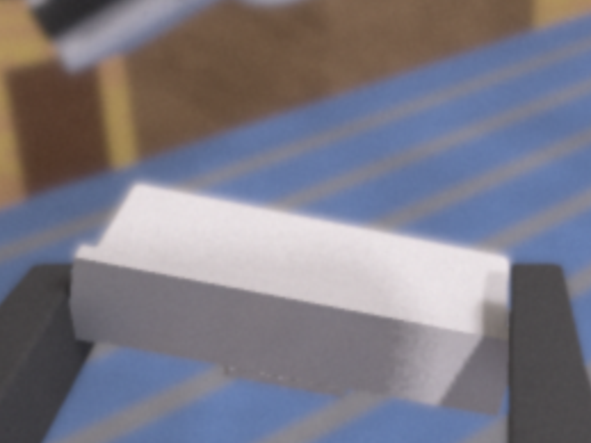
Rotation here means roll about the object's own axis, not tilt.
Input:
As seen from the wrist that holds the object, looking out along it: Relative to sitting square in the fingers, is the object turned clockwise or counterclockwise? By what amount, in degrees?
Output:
Clockwise, 13°
